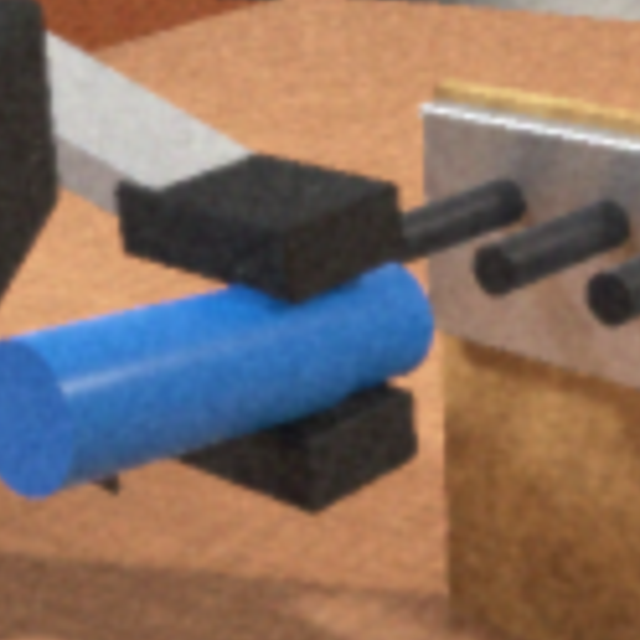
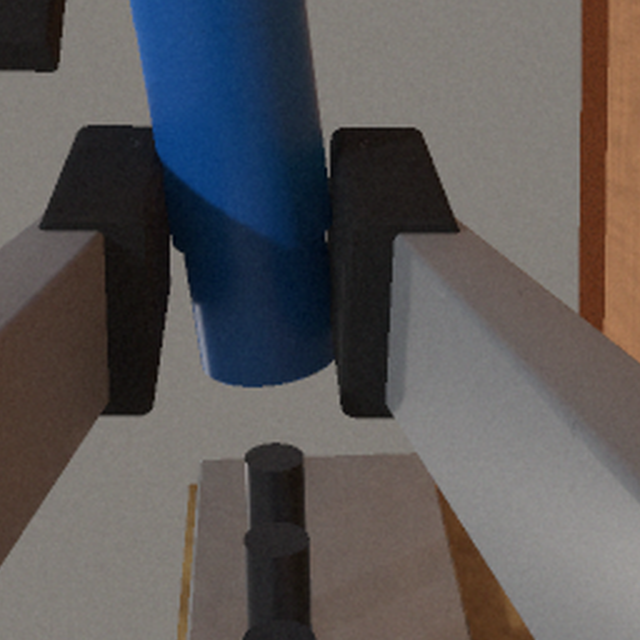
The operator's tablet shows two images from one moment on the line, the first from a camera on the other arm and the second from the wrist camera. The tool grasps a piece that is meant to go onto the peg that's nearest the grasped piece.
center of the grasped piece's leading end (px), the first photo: [390, 318]
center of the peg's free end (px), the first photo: [493, 270]
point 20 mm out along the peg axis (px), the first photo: [394, 310]
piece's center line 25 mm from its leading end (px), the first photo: [248, 357]
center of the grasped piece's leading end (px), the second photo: [271, 357]
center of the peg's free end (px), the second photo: [276, 539]
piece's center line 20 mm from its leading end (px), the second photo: [245, 182]
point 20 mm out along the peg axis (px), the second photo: [270, 380]
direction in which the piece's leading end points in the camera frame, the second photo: [0.15, 0.91, 0.38]
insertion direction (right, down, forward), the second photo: [0.05, 0.92, 0.40]
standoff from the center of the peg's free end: 22.1 mm
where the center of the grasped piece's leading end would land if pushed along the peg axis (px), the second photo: [277, 533]
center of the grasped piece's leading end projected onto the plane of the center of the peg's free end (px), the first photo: [500, 273]

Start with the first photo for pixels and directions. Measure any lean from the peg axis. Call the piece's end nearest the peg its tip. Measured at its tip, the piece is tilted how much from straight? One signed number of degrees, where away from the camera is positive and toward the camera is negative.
+3°

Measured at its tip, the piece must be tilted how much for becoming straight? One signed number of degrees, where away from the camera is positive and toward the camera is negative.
-3°

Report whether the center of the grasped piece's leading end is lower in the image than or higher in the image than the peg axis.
lower

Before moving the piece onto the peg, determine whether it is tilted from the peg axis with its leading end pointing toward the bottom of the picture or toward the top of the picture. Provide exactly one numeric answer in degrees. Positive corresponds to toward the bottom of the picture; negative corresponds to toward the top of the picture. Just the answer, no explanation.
5

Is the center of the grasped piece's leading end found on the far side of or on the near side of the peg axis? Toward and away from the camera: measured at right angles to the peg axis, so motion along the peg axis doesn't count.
near side

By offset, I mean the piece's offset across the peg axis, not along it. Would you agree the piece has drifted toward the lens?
Yes
